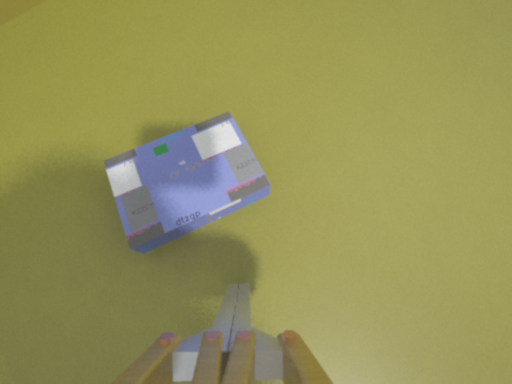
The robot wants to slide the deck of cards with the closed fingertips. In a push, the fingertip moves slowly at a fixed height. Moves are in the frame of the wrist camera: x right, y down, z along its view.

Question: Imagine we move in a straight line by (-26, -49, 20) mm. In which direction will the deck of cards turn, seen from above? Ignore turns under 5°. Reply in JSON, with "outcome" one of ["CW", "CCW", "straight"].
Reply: {"outcome": "straight"}
